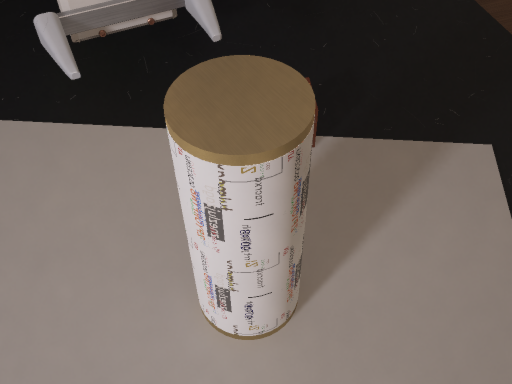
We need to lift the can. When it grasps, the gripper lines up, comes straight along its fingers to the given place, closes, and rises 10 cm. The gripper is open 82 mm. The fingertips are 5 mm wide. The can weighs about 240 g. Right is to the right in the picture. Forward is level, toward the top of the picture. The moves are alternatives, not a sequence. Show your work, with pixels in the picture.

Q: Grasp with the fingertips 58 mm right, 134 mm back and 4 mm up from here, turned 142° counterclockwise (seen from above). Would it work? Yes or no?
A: Open fingertips: (153, 217) and (337, 252)
Their height above the table: 66 mm
Way in: clear.
The fingers overlap it by 18 mm from their tips.
Width at the pads: 49 mm
Once gripped, the pads press on it about 20° from head-on.
Weight: about 240 g
Center of mass: (245, 217)
The pads can hold that.
Answer: Yes

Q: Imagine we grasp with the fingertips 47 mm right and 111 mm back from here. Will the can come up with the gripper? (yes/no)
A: Open fingertips: (134, 229) and (298, 172)
Their height above the table: 62 mm
Way in: clear.
The fingers overlap it by 9 mm from their tips.
They only catch its edge, so the first finger pushes it aside.
Answer: no

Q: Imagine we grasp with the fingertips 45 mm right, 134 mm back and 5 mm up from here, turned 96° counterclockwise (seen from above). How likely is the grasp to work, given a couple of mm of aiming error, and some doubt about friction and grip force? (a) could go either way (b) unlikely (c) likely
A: Open fingertips: (171, 173) and (257, 307)
Their height above the table: 67 mm
Way in: clear.
The fingers overlap it by 9 mm from their tips.
They meet a corner or a slope.
That's too steep for friction to hold.
Answer: b

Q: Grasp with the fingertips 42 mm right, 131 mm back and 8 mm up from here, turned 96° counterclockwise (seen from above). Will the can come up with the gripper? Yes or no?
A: Open fingertips: (166, 164) and (251, 296)
Their height above the table: 70 mm
Way in: clear.
The fingers overlap it by 9 mm from their tips.
They meet a corner or a slope.
That's too steep for friction to hold.
Answer: No

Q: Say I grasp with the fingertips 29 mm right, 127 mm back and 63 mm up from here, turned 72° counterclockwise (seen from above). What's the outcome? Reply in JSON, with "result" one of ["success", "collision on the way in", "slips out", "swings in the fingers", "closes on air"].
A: Open fingertips: (157, 55) and (153, 213)
Their height above the table: 125 mm
Way in: clear.
Between the pads: nothing. They close 4 mm short of it.
Answer: {"result": "closes on air"}
